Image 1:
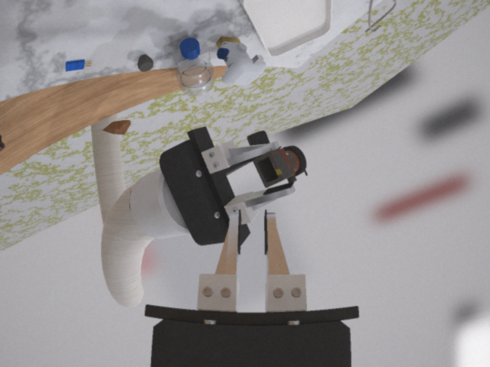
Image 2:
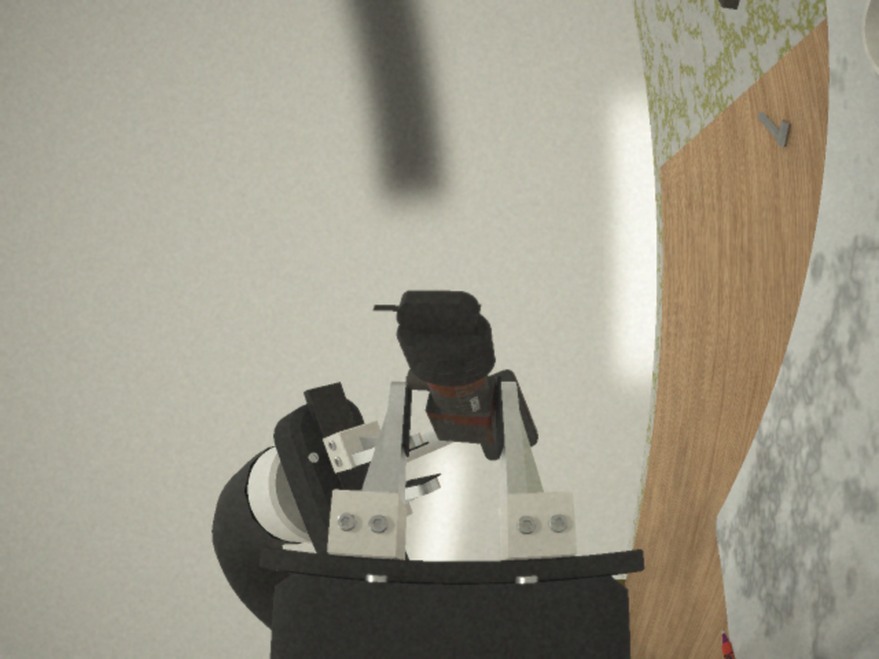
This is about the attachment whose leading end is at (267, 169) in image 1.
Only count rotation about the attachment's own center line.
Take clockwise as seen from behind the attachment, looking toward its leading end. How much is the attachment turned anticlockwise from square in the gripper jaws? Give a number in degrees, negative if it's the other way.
-9
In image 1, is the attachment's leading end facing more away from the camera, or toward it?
toward
